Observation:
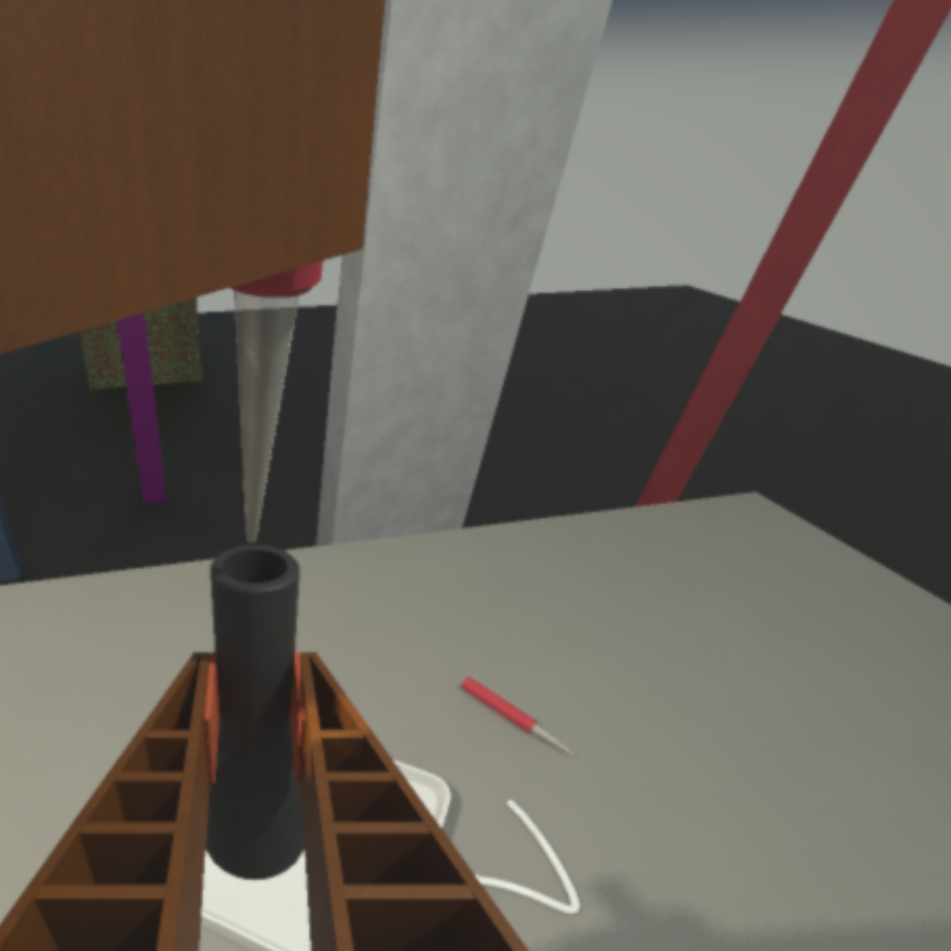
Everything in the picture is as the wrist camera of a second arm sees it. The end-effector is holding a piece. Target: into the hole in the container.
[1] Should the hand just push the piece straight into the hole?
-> No. Swing the piece's tail end 3° left and 9° away from the camera, pivoting on its leading end. Move the piece 0.003 m away from the camera. Then slide it straight in.
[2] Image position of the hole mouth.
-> (254, 565)
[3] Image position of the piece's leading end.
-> (251, 539)
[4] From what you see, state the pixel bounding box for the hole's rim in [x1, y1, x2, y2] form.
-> [222, 549, 287, 583]
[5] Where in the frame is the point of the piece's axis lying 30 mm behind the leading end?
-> (264, 331)
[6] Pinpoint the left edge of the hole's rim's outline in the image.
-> (222, 565)
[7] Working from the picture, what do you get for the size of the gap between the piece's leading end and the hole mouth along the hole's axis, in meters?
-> 0.006 m
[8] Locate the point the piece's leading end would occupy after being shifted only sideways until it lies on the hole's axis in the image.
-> (254, 531)
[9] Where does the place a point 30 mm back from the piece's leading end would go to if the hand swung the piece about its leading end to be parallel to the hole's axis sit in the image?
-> (250, 320)
